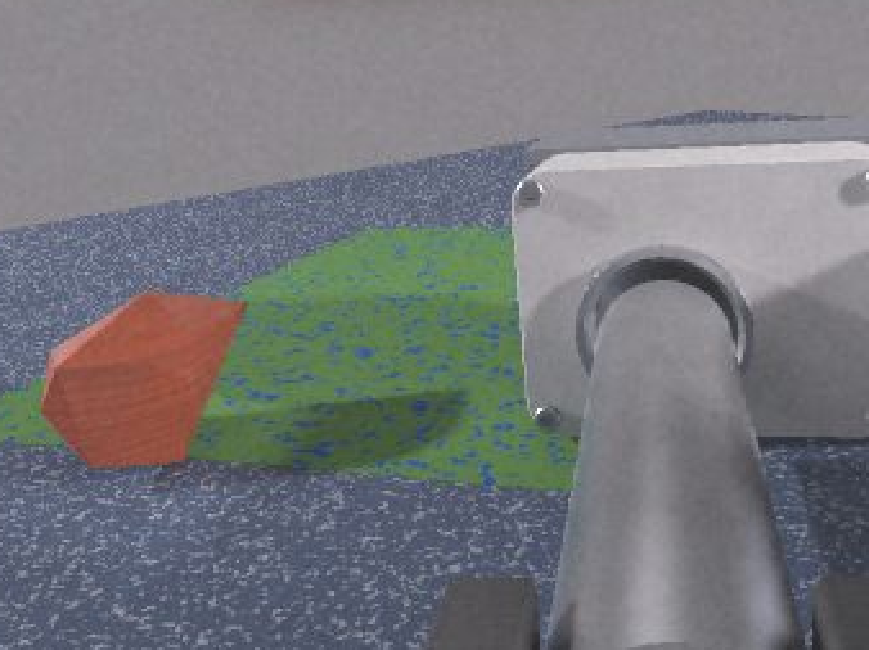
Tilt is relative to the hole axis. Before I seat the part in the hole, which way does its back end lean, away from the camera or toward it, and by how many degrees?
Toward the camera, by 2 degrees.
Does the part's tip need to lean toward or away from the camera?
It needs to lean toward the camera.
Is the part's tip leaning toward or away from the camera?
It's leaning away from the camera.
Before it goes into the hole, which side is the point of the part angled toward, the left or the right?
It's angled toward the left.
